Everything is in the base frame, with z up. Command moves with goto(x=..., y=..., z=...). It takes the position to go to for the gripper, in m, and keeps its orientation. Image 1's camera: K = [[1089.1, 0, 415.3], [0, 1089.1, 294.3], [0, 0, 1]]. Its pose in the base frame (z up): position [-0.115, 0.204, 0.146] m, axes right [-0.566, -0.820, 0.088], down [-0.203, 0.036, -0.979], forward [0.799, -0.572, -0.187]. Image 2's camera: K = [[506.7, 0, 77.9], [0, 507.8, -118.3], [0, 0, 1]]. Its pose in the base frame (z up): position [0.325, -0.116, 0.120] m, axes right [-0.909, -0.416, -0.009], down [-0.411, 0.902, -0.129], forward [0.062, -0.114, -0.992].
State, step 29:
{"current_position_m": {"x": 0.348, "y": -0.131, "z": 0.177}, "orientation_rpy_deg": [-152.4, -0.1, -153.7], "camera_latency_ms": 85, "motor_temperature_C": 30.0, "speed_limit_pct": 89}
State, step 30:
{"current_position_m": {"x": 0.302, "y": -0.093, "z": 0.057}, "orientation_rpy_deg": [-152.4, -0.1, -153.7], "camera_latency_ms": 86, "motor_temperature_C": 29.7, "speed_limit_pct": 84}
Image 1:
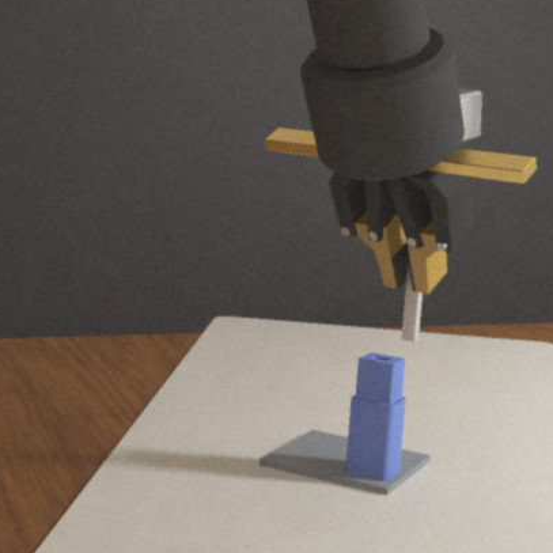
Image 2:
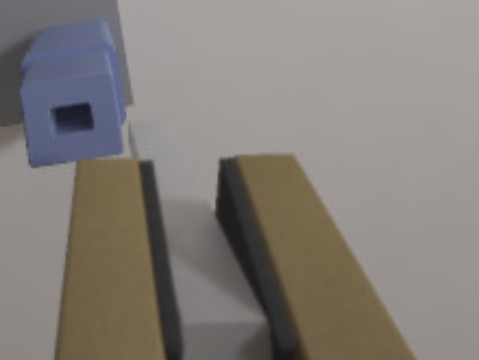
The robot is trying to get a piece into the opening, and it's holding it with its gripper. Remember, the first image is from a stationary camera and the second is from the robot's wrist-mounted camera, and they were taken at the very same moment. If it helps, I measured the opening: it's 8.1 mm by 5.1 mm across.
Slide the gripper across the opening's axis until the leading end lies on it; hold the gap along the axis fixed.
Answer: goto(x=0.314, y=-0.086, z=0.057)
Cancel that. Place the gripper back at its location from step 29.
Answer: goto(x=0.348, y=-0.131, z=0.177)
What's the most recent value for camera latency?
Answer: 86 ms
